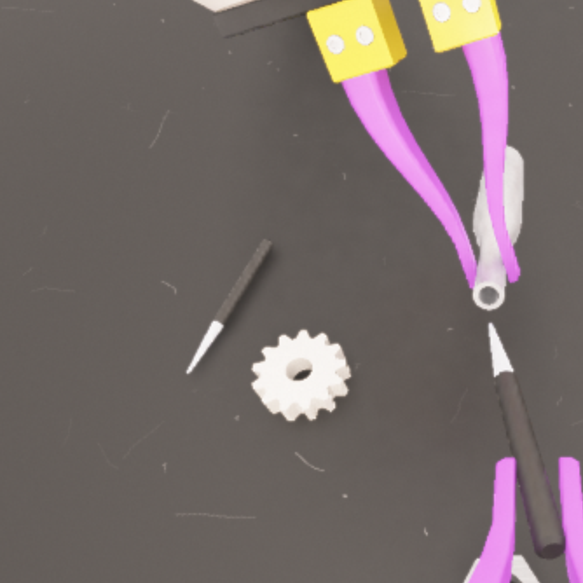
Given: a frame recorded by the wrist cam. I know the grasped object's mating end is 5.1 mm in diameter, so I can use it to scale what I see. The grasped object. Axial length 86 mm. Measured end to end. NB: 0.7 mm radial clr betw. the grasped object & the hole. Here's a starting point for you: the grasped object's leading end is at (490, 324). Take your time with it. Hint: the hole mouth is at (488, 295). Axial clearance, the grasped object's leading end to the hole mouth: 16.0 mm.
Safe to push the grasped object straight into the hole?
Not yet. Tilt the grasped object's rear end 10 deg left and 2 deg farther from the camera, pivoting on its tip. Move the grasped object 1.5 mm left and 1.3 mm closer to the camera. Then guide it straight in.
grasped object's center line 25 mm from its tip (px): (502, 369)
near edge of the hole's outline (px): (489, 286)
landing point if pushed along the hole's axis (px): (493, 300)
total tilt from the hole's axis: 10 deg
